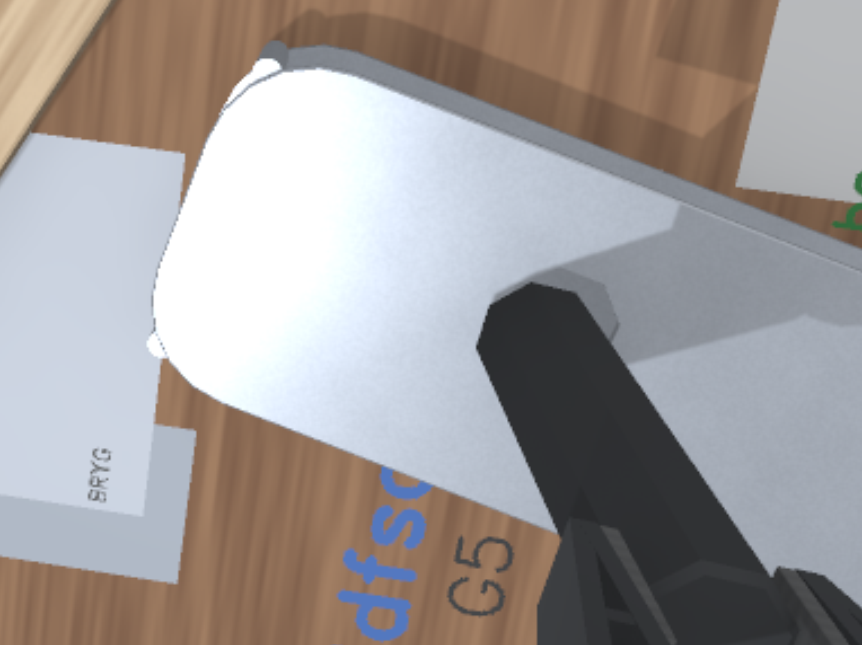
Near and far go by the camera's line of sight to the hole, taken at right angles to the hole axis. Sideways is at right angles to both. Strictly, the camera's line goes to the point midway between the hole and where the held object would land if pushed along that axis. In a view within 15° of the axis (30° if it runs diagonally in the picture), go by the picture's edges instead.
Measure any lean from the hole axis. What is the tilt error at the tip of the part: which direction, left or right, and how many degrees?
Left, 4.1°
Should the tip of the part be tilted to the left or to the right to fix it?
The tip should be tilted to the right.
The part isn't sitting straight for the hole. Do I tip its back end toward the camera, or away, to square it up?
Toward
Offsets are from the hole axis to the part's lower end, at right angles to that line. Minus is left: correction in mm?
4.1 mm
